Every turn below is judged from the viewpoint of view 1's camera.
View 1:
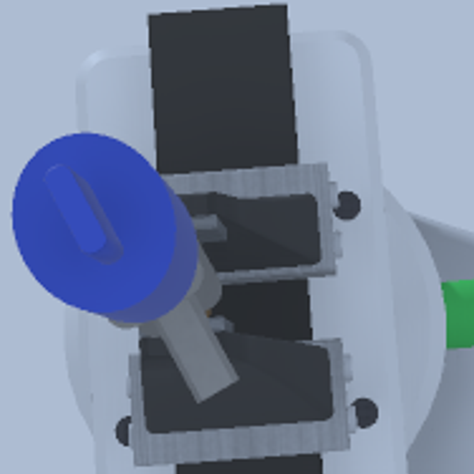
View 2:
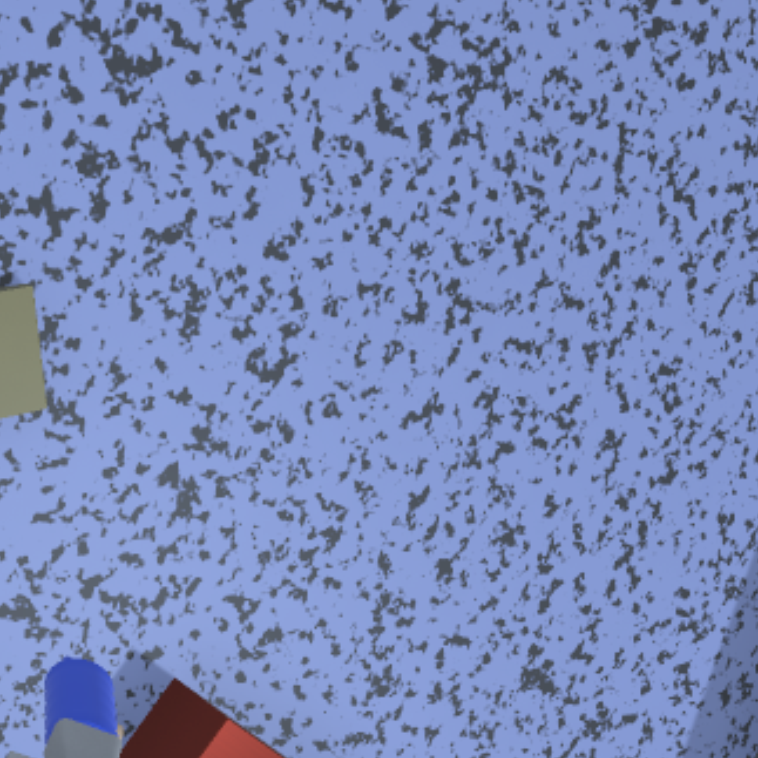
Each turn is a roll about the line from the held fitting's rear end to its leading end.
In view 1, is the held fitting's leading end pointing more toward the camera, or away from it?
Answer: Toward
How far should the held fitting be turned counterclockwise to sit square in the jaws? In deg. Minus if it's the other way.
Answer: -25.2
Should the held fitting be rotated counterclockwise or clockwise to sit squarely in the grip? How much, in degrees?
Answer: Clockwise, 25.2°
